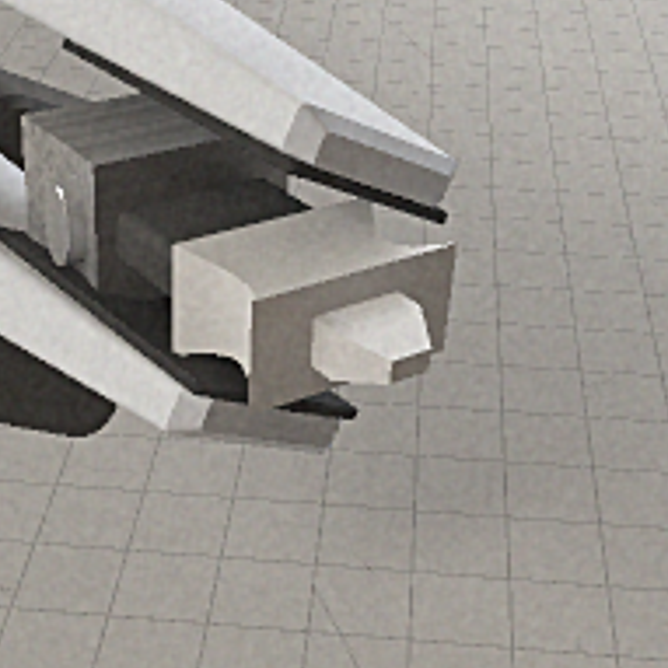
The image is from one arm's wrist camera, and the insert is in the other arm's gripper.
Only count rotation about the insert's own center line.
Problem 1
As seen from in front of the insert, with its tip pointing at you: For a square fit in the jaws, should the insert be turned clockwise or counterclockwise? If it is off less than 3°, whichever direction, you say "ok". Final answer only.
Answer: clockwise
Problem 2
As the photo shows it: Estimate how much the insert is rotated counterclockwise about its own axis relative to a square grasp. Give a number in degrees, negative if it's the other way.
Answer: 26
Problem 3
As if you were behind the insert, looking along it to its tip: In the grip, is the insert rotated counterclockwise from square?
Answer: no
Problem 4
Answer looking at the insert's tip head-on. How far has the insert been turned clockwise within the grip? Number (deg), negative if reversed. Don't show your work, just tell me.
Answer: -26
